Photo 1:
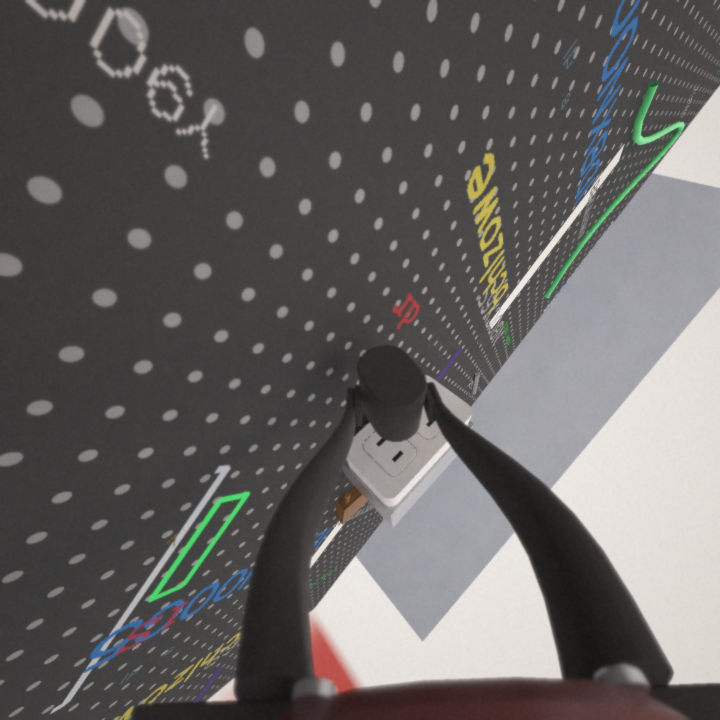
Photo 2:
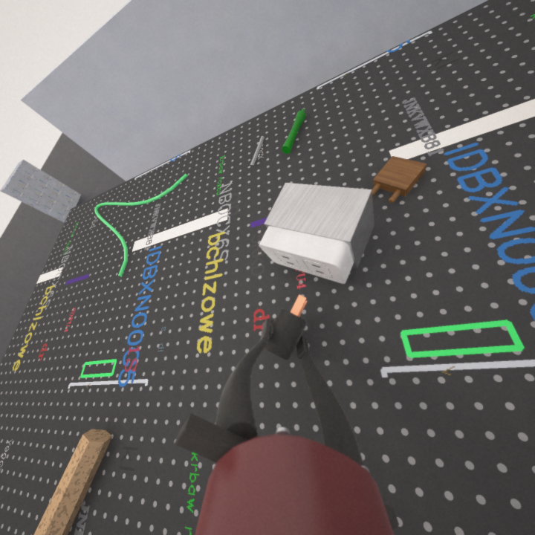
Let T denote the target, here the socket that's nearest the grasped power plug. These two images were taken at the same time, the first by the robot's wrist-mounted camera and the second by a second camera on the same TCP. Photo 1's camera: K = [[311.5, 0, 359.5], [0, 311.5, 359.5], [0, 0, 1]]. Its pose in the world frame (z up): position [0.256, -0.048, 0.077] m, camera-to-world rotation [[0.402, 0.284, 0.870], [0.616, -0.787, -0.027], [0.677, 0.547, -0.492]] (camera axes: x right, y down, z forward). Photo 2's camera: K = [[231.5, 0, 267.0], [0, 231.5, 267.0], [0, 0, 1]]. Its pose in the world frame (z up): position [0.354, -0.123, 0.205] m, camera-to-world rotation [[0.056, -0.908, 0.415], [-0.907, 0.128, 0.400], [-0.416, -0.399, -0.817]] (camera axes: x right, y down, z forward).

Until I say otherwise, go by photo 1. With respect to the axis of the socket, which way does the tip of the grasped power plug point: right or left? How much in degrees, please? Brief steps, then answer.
Tip at [390, 427]
30 mm back along its center line: [390, 397]
If it were straight, that would be at [388, 399]
The difference has a component of 2.7 px right
At about 2.3 px/mm, that's 2.7 / 2.3 = 1.2 mm
Its back end leans asin(1.2 / 30) = 2° that way, so its tip points left
=> 2° left
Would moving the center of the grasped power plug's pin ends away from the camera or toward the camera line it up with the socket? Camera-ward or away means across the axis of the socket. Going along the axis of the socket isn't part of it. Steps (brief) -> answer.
Photo 1: tip at [390, 427], socket at [389, 448]
Photo 2: tip at [303, 297], socket at [318, 269]
Let g be the gap along the axis, d the offset away from photo 1's camera, and s the offset to the right in photo 1
s ≈ 1.3 mm
In photo 1 it looks 10.3 mm out along the axis: 0.35 g + 0.94 d - 0.01 s = 10.3
In photo 2 it looks 26.2 mm out along the axis: 0.96 g + 0.27 d - 0.1 s = 26.2
Solving: g = 27.2 mm, d = 0.8 mm
=> Toward
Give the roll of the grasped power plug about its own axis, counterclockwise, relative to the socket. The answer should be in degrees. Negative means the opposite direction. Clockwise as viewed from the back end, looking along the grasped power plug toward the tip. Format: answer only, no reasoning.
-14
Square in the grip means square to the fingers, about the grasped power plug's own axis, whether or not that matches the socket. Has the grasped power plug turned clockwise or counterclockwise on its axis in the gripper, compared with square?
Counterclockwise
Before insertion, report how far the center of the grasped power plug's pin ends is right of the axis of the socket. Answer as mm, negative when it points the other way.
1.3
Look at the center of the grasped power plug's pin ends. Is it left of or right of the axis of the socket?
Right
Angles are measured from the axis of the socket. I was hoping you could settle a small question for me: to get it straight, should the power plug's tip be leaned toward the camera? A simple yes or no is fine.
No
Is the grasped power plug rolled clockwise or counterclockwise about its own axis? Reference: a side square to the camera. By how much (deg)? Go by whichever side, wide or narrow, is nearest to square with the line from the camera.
33° counterclockwise
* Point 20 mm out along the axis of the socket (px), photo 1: [388, 435]
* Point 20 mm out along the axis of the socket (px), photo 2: [308, 290]
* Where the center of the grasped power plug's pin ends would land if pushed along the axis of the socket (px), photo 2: [316, 268]
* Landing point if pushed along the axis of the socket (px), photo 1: [391, 447]
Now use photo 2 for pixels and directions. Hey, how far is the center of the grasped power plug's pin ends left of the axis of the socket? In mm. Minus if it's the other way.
1.5
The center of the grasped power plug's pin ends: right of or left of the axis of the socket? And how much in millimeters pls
1.5 mm left
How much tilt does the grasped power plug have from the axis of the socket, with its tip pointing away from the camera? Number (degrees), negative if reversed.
-1
